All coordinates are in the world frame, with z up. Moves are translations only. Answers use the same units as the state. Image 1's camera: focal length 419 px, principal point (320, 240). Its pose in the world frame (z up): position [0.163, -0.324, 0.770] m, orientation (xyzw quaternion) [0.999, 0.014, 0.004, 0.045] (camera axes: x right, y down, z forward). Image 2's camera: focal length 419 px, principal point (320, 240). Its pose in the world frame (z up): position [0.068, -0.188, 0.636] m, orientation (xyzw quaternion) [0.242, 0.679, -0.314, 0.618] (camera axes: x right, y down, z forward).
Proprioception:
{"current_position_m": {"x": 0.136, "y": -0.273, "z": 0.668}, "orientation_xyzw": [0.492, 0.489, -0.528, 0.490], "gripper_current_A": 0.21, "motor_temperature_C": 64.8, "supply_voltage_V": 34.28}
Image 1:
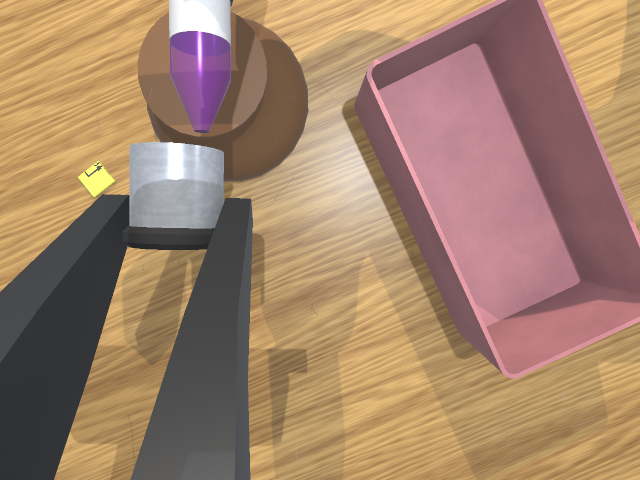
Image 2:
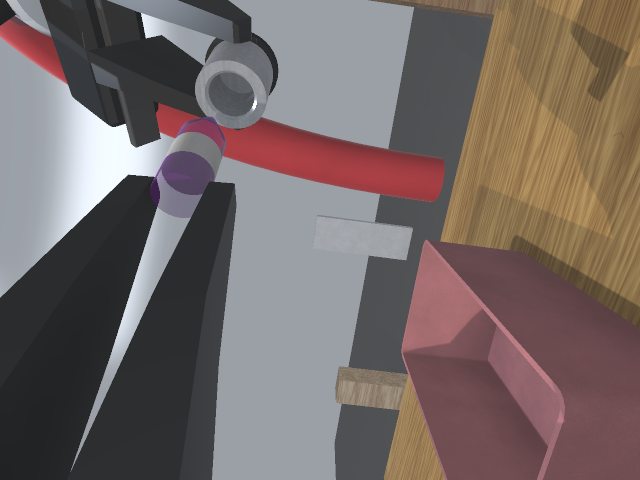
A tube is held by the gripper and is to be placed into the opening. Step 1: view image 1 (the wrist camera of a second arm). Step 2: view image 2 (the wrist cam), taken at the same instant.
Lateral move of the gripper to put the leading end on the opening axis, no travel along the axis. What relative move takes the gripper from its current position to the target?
{"x": -0.007, "y": 0.000, "z": -0.006}

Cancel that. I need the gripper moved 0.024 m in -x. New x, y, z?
{"x": 0.112, "y": -0.273, "z": 0.668}
